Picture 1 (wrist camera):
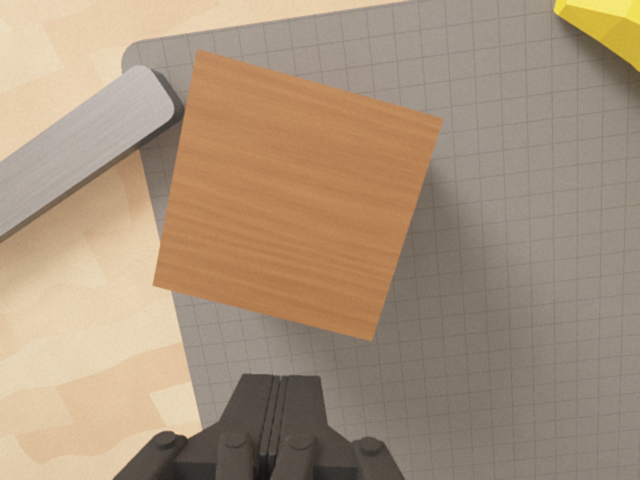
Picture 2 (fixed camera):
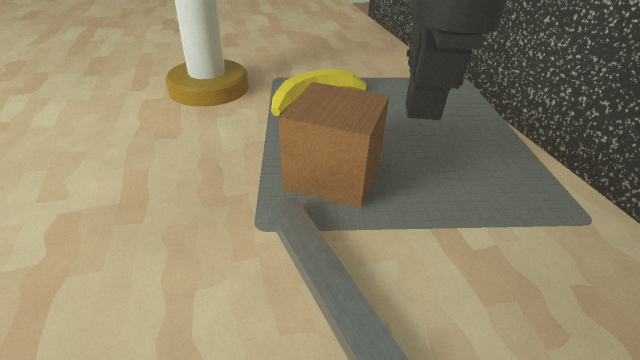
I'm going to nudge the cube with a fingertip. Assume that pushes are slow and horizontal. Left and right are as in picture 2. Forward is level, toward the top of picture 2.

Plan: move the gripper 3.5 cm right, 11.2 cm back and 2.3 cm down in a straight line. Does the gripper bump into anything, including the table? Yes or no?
No
